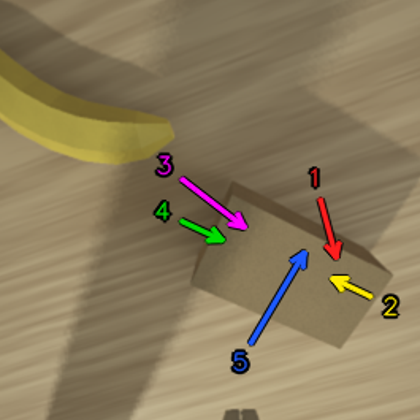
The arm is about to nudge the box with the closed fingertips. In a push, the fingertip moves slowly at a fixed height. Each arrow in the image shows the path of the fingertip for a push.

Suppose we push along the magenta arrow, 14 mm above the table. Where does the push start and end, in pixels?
From [182, 179] to [243, 226]

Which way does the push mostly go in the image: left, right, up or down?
right

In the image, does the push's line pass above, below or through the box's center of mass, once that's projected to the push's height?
Through it

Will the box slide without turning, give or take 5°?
Yes.
